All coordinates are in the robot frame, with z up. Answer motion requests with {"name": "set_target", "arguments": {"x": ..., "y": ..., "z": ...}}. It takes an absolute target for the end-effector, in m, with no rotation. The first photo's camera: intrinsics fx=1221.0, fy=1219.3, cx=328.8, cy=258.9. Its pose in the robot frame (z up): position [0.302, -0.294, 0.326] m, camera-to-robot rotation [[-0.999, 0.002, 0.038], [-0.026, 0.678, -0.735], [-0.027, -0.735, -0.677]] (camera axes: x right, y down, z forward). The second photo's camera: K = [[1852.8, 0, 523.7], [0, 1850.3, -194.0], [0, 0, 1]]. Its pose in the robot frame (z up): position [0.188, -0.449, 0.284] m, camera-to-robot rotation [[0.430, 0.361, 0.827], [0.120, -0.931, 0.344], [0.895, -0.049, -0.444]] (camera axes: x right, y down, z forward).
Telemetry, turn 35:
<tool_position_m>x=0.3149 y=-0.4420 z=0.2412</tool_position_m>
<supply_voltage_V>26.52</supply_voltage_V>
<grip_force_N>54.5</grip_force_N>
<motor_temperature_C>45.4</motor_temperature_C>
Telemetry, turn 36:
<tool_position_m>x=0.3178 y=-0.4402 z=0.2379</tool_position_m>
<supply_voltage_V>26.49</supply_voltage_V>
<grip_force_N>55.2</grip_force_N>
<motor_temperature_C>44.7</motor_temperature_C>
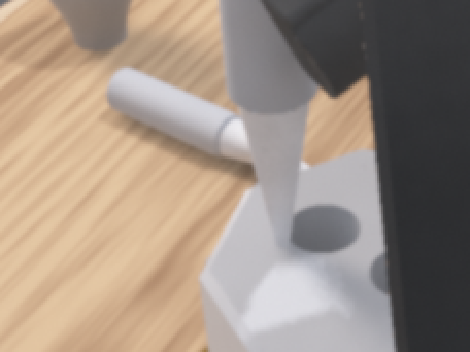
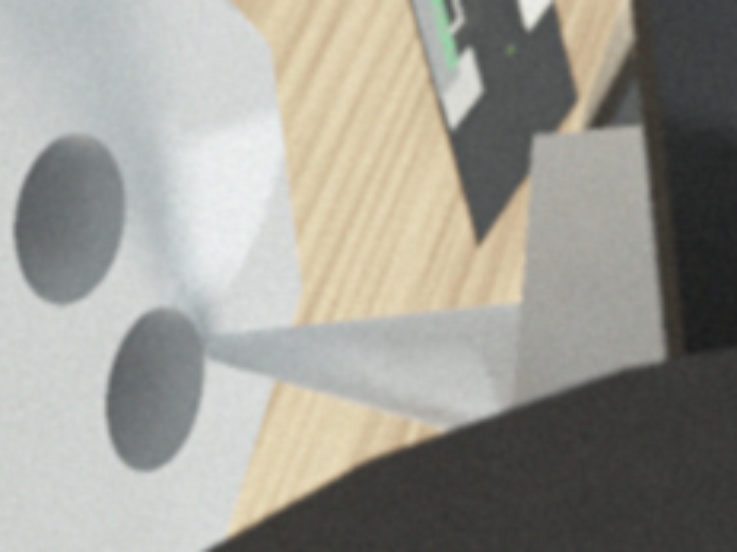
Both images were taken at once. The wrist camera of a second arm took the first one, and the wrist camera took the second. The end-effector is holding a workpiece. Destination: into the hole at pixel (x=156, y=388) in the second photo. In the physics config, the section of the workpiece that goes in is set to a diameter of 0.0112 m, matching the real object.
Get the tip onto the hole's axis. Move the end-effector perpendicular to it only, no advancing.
{"name": "set_target", "arguments": {"x": 0.3112, "y": -0.4440, "z": 0.2379}}
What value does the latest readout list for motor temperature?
44.7 C
